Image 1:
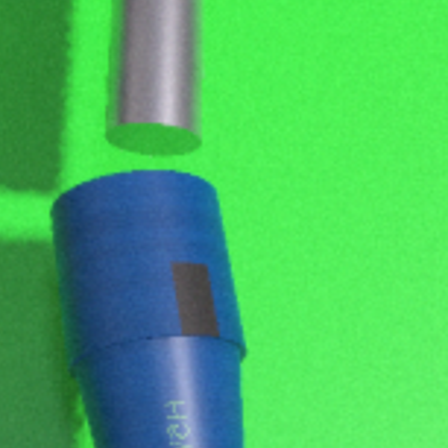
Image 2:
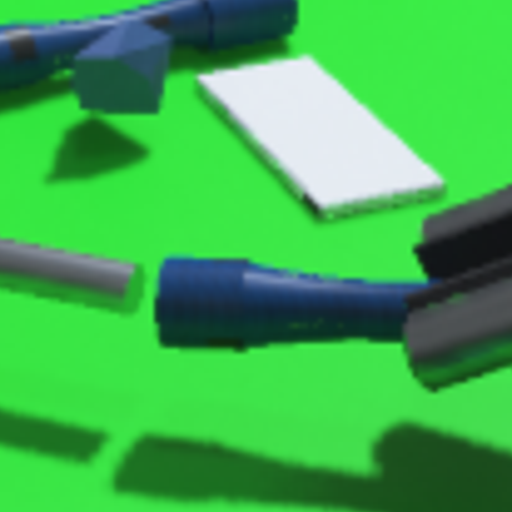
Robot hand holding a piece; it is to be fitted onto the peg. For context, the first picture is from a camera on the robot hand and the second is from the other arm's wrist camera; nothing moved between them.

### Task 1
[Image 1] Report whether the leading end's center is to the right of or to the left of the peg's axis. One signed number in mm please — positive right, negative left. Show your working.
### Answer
Leading end at (133, 201), peg at (153, 139)
Gap along the axis ≈ 5.2 mm
Pushed straight on, it lands at (135, 139)
Its miss has a component of 17.8 px left
Scale that way ≈ 12.07 px/mm
Offset = 17.8 / 12.07 = 1.5 mm
So: -1.5

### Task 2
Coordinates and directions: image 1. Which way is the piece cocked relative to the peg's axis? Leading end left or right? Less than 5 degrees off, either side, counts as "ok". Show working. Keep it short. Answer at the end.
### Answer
Leading end at (133, 201)
10 mm back along its center line: (151, 326)
If it were straight, that would be at (128, 328)
The difference has a component of 23.4 px right
At about 13.0 px/mm, that's 23.4 / 13.0 = 1.8 mm
Its back end leans asin(1.8 / 10) = 10° that way, so its leading end points left
So: Left

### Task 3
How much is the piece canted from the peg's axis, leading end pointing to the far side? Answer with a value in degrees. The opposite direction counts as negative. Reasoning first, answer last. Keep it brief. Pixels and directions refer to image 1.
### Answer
If it were straight, the piece would be seen about 73° from end-on
It's seen about 70° from end-on
Its back end leans 73 - 70 = 3° to the near side, so its leading end points to the far side
So: 3
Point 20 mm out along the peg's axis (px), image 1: (145, 395)
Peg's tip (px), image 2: (135, 290)
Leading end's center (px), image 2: (164, 302)
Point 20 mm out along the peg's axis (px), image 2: (261, 315)
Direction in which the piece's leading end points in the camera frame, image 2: [-0.95, -0.05, 0.30]
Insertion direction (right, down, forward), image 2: [-0.89, -0.20, 0.40]
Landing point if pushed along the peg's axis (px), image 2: (131, 295)

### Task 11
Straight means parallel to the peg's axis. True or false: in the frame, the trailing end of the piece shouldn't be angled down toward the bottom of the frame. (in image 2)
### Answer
False

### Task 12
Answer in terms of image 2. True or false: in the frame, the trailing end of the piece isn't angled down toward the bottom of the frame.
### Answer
True
